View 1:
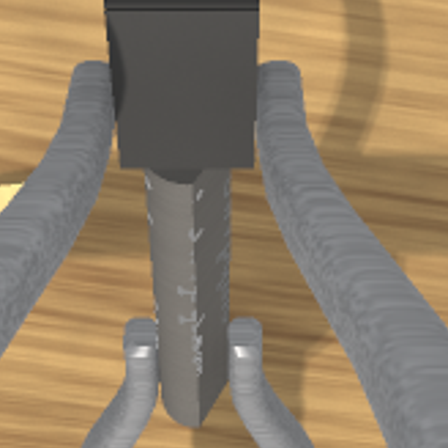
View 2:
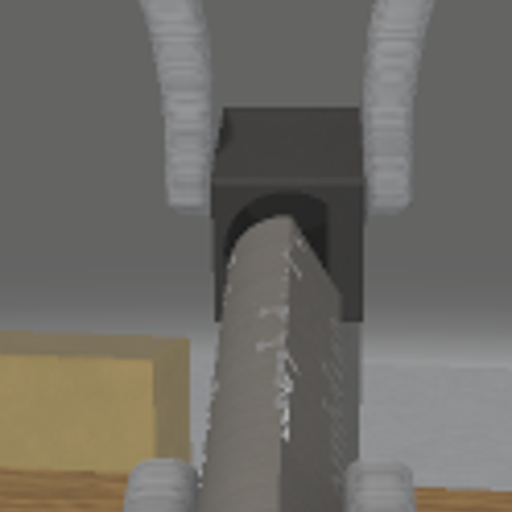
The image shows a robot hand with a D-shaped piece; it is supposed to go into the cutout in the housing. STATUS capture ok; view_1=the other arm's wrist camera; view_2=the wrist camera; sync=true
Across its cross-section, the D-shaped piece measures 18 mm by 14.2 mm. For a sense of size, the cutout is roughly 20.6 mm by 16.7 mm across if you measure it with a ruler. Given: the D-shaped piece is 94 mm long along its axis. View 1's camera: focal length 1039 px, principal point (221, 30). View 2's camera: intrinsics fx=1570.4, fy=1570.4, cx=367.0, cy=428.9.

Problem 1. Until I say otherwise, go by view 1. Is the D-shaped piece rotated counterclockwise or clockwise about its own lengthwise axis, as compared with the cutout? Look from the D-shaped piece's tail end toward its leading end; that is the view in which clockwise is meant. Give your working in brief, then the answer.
Across its leading end, its midline runs from (158, 133) to (221, 162)
Matched to the cutout, that would run from (152, 147) to (226, 147)
So it's rolled about 30° counterclockwise
Answer: Counterclockwise
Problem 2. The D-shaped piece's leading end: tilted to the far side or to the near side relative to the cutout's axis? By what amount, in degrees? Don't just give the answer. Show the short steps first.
Leading end at (189, 147)
50 mm back along its center line: (193, 295)
If it were straight, that would be at (193, 295)
The difference has a component of 0.0 px to the far side
At about 3.86 px/mm, that's 0.0 / 3.86 = 0.0 mm
Its tail end leans asin(0.0 / 50) = 0° that way
Answer: 0°
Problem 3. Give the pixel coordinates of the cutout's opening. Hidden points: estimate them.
(188, 120)
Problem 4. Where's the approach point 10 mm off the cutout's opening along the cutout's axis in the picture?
(189, 155)
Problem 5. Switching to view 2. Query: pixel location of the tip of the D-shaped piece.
(287, 271)
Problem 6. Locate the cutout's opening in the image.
(288, 253)
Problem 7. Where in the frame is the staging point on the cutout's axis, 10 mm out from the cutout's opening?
(287, 277)
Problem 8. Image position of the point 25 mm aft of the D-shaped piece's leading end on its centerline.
(283, 339)
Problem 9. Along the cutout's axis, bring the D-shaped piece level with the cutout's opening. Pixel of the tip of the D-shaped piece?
(288, 253)
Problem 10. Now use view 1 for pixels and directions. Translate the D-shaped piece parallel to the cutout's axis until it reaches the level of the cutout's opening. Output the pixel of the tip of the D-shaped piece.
(188, 120)
